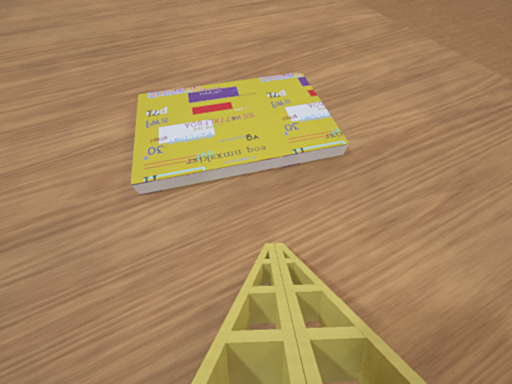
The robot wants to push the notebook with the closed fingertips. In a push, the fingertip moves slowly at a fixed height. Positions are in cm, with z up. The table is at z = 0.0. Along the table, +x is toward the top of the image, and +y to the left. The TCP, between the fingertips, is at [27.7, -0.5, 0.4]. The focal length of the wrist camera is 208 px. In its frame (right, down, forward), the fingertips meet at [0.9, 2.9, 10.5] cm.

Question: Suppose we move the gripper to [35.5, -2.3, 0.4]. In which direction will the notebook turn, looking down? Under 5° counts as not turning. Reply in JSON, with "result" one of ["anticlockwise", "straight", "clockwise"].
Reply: {"result": "anticlockwise"}

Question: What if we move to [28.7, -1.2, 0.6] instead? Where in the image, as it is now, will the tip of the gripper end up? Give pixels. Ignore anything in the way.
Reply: [286, 231]

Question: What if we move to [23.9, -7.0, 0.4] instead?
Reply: [436, 344]

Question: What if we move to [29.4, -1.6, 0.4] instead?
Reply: [292, 219]
